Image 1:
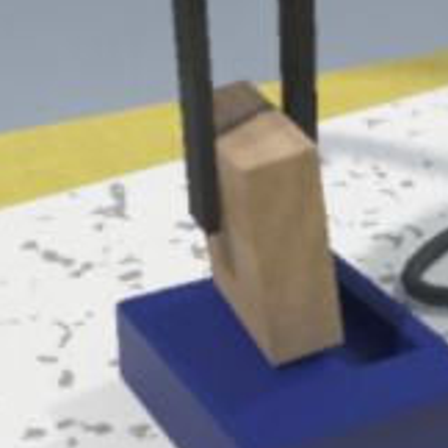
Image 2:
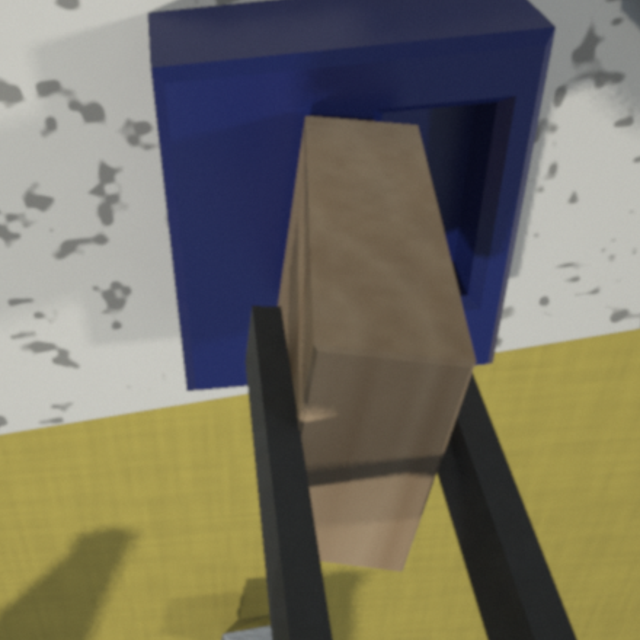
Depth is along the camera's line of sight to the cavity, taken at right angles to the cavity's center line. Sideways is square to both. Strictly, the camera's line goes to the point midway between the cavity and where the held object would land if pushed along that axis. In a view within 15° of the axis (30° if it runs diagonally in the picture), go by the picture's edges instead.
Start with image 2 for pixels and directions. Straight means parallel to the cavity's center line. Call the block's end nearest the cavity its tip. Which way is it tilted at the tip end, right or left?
right
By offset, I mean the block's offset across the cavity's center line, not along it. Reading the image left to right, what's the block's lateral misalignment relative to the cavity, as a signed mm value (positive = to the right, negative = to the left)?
-14.3 mm
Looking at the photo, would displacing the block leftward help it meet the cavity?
No
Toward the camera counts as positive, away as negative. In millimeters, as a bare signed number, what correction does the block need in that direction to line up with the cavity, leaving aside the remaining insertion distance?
-9.2
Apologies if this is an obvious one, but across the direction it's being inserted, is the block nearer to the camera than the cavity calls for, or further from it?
nearer
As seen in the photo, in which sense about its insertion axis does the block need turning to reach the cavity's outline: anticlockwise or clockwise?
anticlockwise
